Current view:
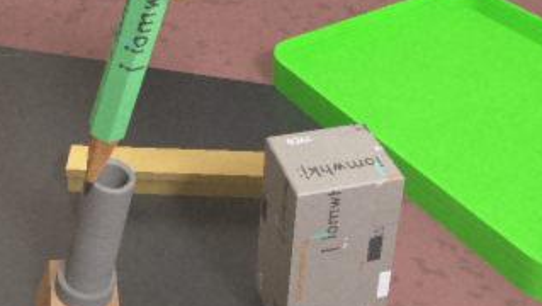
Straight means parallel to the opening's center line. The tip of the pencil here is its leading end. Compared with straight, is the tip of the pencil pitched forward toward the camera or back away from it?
The tip is pitched back away from the camera.
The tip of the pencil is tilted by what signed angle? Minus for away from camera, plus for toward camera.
-3°
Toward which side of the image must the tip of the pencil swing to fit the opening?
Right
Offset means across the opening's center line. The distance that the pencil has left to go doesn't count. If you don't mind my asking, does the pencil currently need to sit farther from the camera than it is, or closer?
farther
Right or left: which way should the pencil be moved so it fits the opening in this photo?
right
